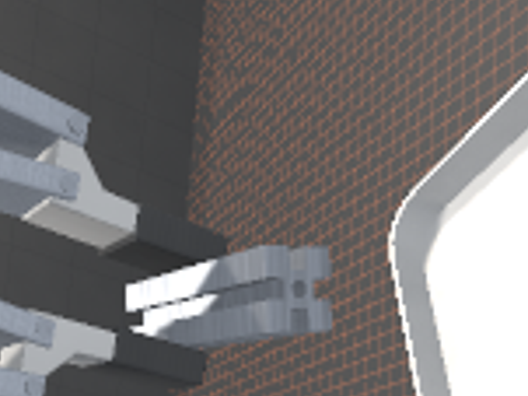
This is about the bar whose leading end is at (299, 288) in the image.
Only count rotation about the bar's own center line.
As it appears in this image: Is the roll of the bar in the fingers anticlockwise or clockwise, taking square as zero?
anticlockwise
